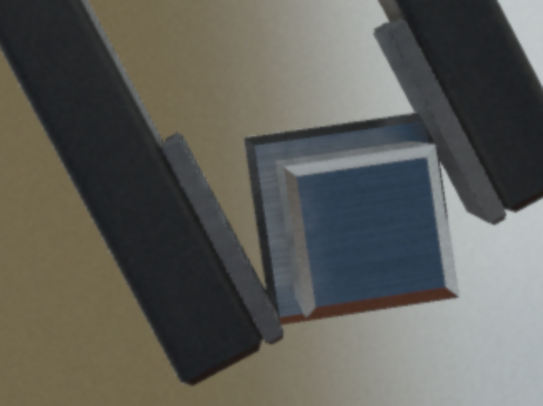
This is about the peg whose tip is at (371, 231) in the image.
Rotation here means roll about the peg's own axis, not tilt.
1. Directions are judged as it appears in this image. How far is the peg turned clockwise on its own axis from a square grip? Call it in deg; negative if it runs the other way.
20
